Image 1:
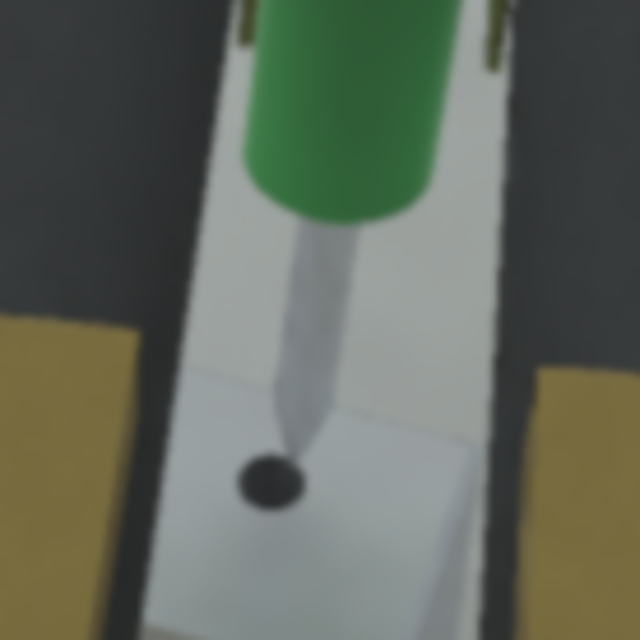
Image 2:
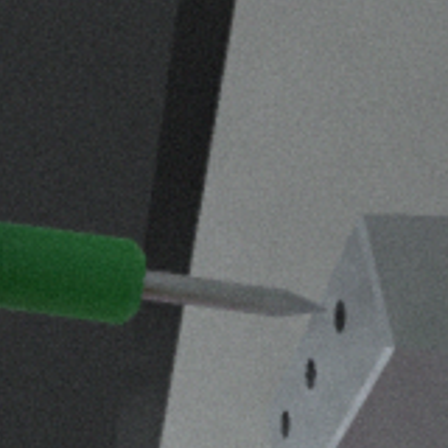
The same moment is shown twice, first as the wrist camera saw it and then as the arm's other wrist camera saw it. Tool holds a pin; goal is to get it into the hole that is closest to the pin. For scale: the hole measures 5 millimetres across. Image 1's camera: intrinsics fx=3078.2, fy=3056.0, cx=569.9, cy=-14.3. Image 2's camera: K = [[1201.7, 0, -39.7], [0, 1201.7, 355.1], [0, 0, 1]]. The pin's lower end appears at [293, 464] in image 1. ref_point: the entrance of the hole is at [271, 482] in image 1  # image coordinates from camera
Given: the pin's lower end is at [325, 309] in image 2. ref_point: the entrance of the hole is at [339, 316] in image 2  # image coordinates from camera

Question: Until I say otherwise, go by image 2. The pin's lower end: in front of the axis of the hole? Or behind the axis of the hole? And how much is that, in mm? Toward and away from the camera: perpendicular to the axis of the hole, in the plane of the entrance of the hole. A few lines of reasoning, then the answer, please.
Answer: Image 2: tip at [325, 309], hole at [339, 316]
Image 1: tip at [293, 464], hole at [271, 482]
Let g be the gap along the axis, d the offset away from image 2's camera, and s the offset downward in image 2
s ≈ -1.1 mm
In image 2 it looks 2.0 mm out along the axis: 0.95 g + 0.33 d = 2.0
In image 1 it looks 1.5 mm across the axis (right is positive): -0.62 d - 0.79 s = 1.5
Solving: g = 2.5 mm, d = -1.0 mm
So: In front, 1.0 mm
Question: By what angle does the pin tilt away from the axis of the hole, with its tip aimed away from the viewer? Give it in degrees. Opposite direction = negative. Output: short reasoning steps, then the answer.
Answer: If it were straight, the pin would be seen about 72° from end-on
It's seen about 75° from end-on
Its tail end leans 75 - 72 = 3° away from the viewer, so its tip points toward the viewer
So: -3
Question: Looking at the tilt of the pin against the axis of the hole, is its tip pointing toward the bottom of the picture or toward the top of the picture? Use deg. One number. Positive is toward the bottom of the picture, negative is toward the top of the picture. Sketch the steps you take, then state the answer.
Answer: Tip at [325, 309]
30 mm back along its center line: [120, 281]
If it were straight, that would be at [120, 304]
The difference has a component of 23.7 px toward the top of the picture
At about 6.88 px/mm, that's 23.7 / 6.88 = 3.4 mm
Its tail end leans asin(3.4 / 30) = 7° that way, so its tip points toward the bottom of the picture
So: 7
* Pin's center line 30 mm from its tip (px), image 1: [340, 147]
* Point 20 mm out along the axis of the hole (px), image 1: [281, 305]
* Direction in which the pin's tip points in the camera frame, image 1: [-0.15, 0.77, 0.61]
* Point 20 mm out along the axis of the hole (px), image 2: [204, 314]
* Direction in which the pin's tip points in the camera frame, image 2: [0.99, 0.14, -0.02]
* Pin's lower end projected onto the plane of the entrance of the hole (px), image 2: [342, 309]
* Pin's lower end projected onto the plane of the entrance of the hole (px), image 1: [292, 485]
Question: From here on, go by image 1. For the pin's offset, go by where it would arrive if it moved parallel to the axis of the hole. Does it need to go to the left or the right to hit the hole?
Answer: left
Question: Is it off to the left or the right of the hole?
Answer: right
